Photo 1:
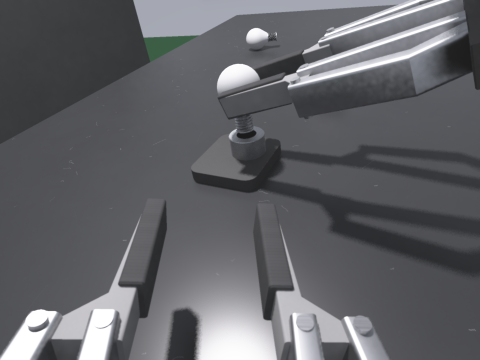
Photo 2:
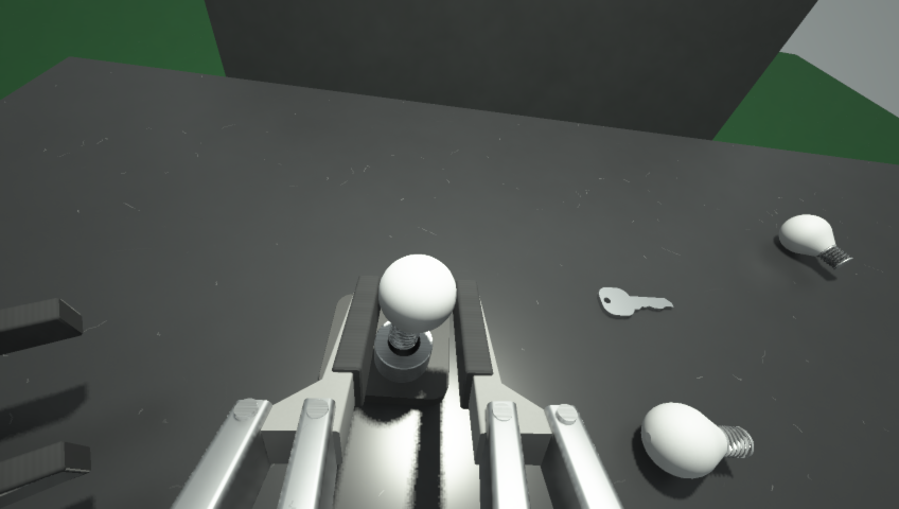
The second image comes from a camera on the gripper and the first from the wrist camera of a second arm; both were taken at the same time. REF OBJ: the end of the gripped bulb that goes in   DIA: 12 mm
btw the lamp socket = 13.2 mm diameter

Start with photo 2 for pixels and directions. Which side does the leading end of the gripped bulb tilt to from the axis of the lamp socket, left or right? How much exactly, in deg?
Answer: 7 deg left
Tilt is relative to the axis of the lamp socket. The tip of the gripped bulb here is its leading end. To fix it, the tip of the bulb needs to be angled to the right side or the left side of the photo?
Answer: It needs to be angled to the right side.
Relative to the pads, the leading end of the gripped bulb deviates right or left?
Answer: Left
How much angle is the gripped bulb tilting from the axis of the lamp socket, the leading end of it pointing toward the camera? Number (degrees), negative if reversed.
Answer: 5
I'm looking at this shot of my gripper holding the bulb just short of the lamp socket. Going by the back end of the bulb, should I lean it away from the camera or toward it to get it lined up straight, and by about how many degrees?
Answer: Toward the camera, 5°
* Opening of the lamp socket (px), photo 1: x=246, y=133
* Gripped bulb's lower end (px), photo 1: x=245, y=130
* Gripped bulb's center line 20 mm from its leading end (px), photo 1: x=240, y=99
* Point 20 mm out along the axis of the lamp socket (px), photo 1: x=242, y=105
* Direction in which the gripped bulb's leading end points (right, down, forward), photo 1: [0.14, 0.89, 0.44]
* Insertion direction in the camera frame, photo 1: [0.13, 0.81, 0.57]
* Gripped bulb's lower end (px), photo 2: x=402, y=337
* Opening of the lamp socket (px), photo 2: x=404, y=341
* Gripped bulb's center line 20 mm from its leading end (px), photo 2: x=413, y=306
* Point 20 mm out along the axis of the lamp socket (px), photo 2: x=407, y=314
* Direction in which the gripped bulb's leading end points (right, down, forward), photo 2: [-0.27, 0.70, 0.66]
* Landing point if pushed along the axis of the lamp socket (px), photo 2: x=402, y=341
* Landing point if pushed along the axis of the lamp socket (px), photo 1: x=245, y=134
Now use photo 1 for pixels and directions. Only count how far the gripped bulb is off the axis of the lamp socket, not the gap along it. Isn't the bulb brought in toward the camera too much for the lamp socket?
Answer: Yes
